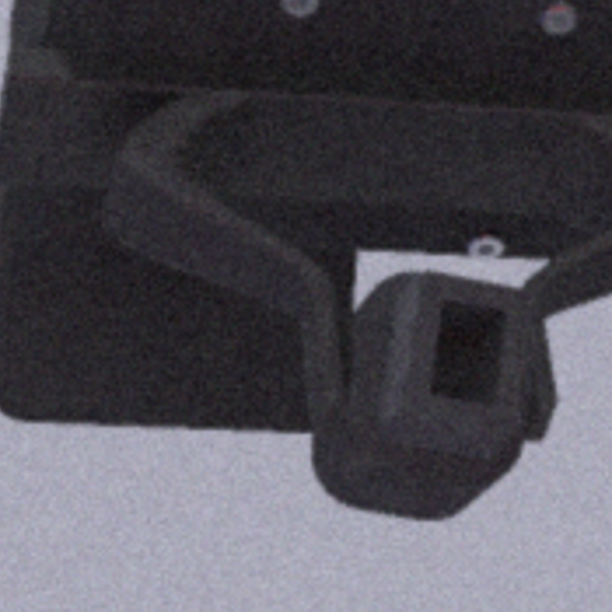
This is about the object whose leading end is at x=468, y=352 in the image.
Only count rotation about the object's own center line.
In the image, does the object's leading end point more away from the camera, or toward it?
toward

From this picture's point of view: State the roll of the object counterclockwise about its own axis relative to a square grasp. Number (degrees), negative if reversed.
-8

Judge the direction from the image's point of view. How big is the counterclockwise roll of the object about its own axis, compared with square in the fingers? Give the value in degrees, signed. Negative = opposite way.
-8

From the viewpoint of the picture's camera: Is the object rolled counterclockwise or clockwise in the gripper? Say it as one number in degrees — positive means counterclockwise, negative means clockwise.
-8
